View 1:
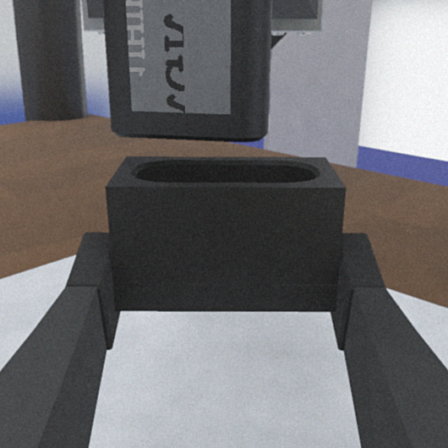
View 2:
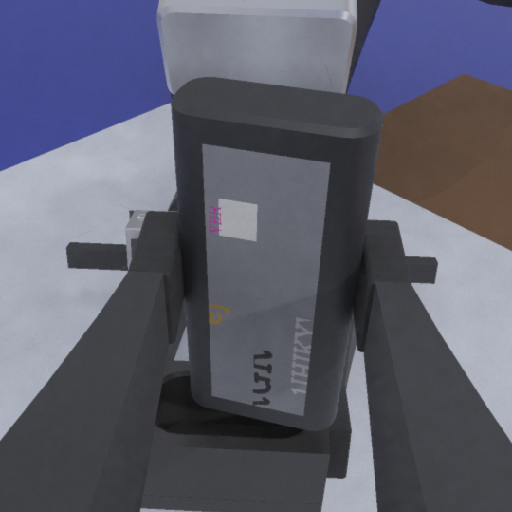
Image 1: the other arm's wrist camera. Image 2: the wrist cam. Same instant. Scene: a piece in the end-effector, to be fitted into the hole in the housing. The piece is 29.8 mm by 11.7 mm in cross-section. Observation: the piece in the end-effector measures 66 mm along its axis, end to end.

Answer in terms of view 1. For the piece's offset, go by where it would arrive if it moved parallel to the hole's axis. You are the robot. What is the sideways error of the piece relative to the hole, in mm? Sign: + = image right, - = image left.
-7 mm
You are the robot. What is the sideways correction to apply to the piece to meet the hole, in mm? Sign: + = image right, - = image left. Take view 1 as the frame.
+7 mm
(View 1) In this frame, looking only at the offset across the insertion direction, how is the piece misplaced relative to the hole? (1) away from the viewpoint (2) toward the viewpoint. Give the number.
1
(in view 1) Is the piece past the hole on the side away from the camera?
Yes
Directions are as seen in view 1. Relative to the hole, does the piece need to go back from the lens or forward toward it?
Forward toward the lens, 3 mm.
